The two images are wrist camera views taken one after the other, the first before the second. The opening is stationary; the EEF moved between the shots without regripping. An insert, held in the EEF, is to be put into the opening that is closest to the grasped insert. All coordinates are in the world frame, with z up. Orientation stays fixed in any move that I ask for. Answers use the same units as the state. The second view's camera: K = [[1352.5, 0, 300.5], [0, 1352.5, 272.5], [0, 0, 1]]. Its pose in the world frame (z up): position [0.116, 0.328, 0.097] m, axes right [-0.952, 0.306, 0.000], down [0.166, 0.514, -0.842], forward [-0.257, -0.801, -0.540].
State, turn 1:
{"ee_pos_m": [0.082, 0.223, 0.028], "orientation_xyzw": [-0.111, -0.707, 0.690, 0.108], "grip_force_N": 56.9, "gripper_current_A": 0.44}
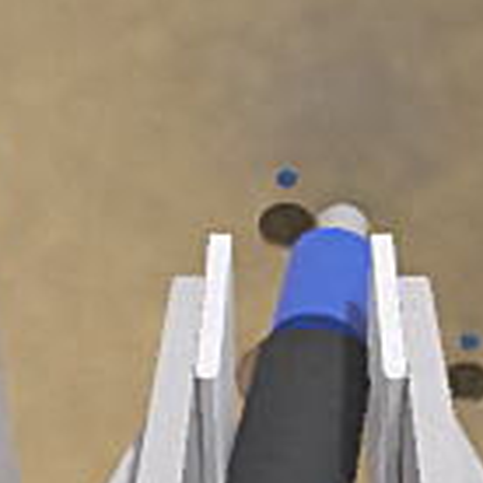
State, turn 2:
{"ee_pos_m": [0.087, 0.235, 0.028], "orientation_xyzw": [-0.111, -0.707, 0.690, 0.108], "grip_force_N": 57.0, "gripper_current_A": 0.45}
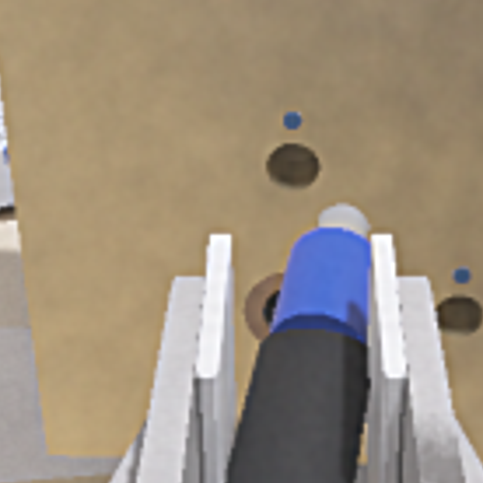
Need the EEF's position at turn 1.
[0.082, 0.223, 0.028]
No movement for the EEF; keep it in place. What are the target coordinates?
[0.087, 0.235, 0.028]
